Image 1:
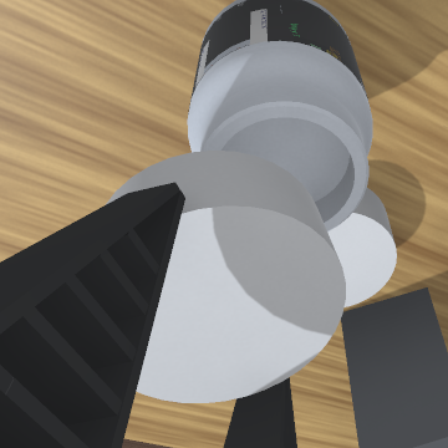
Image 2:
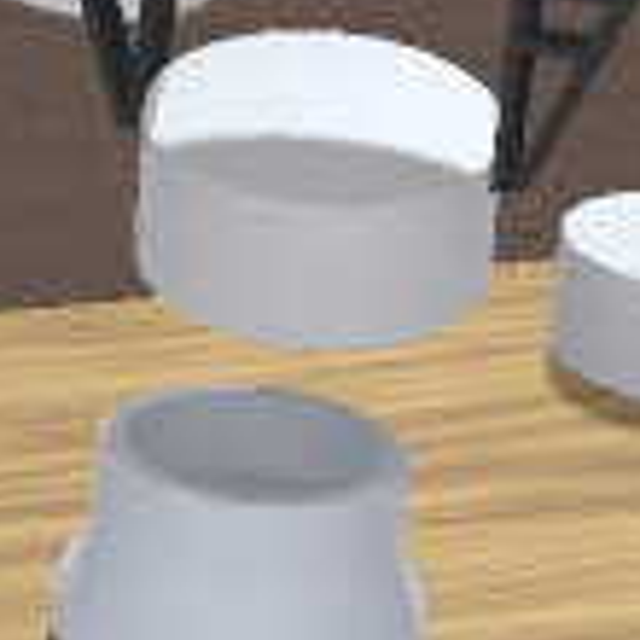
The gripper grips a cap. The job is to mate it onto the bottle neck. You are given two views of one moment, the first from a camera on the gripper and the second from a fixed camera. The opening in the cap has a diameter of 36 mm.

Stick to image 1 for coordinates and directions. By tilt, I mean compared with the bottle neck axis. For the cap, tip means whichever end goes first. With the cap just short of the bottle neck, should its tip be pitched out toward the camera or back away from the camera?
Out toward the camera
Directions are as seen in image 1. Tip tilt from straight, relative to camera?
4.3° away from the camera.
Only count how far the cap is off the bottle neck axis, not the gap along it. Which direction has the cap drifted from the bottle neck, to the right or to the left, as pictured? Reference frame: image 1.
It has drifted to the left.
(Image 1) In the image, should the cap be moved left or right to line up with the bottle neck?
Right
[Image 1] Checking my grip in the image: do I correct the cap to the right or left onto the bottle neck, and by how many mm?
Right, 13 mm
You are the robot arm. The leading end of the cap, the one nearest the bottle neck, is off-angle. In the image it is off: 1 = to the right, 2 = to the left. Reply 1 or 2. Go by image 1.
2
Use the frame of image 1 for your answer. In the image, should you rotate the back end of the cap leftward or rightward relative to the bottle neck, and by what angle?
Leftward, 8.0°
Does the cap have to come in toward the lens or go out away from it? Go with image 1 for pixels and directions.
in
